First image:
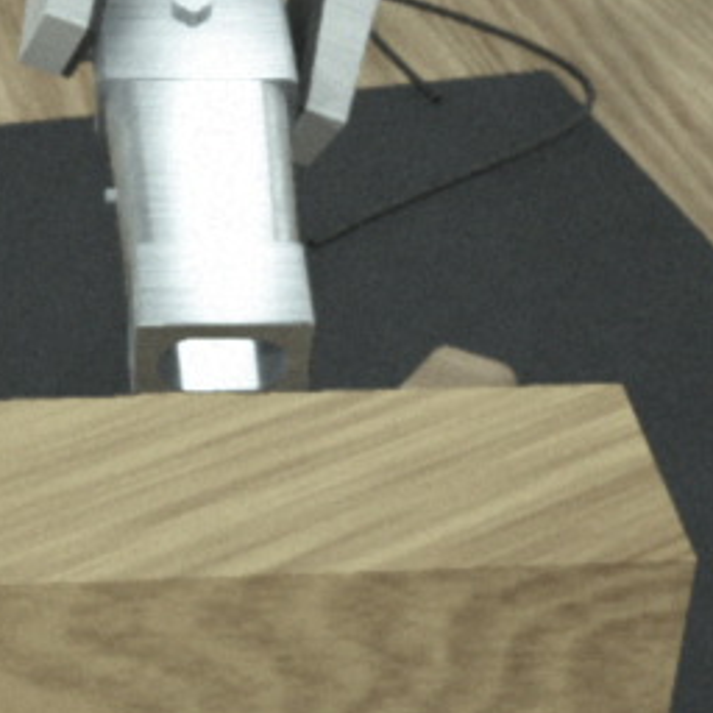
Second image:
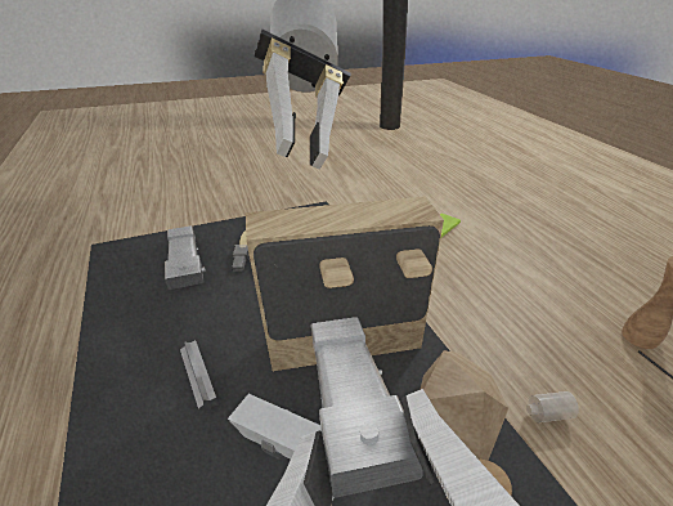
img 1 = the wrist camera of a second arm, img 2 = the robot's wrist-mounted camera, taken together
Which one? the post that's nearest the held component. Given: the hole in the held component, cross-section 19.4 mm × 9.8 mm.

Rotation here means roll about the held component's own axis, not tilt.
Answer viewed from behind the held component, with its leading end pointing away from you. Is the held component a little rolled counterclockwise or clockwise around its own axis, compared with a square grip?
clockwise

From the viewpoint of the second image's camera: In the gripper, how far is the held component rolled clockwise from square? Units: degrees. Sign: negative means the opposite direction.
21

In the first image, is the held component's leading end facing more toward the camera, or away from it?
toward
